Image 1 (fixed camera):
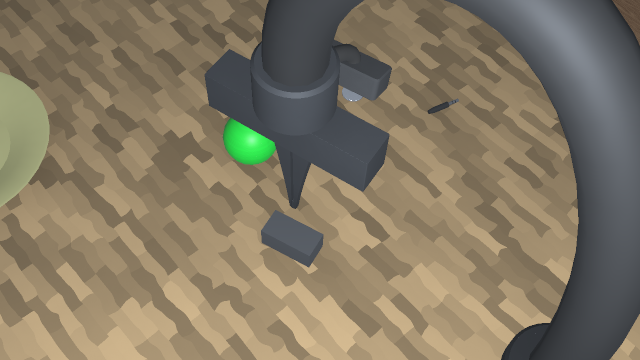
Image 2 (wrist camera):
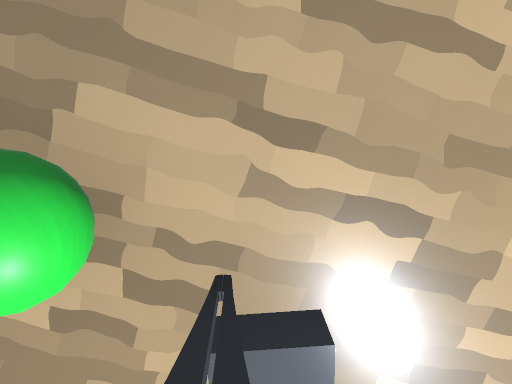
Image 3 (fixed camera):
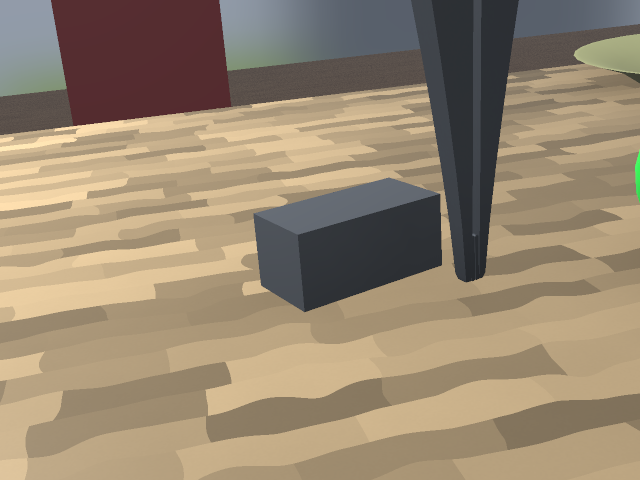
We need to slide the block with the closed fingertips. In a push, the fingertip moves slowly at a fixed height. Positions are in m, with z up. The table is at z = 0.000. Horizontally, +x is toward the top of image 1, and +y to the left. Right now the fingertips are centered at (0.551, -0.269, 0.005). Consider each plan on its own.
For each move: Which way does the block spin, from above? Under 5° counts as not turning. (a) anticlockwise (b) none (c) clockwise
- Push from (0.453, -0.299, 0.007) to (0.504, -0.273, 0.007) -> a
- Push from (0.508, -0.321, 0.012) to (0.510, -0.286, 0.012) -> b
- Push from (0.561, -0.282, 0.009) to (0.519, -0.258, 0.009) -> a
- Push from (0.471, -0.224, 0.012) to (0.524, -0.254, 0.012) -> c
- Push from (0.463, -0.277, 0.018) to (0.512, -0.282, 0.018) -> a
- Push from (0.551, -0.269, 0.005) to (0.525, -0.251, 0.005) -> a
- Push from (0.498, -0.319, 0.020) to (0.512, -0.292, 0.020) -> a
